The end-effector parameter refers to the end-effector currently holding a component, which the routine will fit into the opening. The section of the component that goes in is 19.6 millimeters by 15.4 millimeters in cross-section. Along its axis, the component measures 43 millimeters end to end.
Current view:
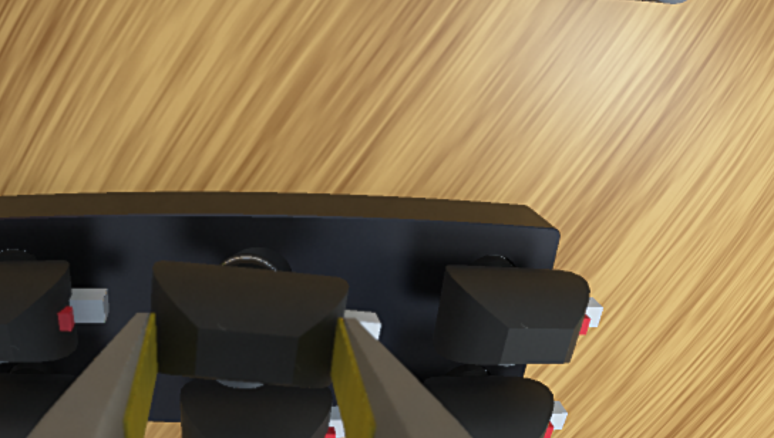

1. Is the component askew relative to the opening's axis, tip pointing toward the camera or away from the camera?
away

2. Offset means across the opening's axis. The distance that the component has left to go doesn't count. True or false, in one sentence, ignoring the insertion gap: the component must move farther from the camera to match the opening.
True, it must move farther from the camera.

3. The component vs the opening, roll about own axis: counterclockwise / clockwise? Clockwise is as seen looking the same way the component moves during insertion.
clockwise

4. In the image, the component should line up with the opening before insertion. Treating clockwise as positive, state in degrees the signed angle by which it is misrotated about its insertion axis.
+4.4°

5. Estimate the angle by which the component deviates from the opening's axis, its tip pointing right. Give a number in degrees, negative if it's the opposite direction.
+1.0

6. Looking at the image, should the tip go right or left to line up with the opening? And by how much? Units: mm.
3.3 mm right

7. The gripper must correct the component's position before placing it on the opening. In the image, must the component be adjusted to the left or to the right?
To the right

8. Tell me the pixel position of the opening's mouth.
(257, 280)

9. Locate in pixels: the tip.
(246, 286)

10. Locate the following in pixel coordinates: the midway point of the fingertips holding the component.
(245, 345)

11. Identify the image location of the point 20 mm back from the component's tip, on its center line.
(246, 314)

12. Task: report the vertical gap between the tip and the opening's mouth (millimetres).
13.4

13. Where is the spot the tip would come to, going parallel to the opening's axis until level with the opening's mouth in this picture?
(244, 266)

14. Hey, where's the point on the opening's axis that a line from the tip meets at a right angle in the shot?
(259, 301)

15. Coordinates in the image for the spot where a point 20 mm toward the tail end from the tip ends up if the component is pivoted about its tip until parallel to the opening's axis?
(248, 322)
